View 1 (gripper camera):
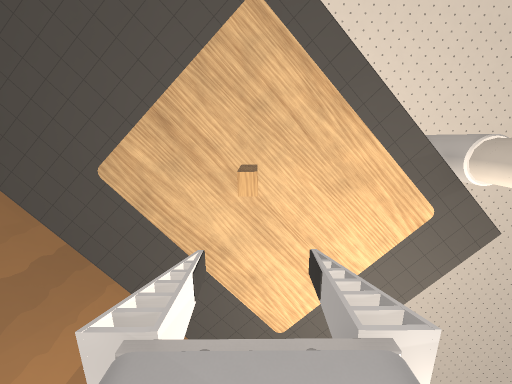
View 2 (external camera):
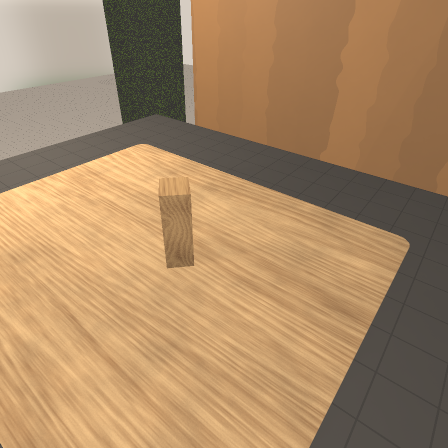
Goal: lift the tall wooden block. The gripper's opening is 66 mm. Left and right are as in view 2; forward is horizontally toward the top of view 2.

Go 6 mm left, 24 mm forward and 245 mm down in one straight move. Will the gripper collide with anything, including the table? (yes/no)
no
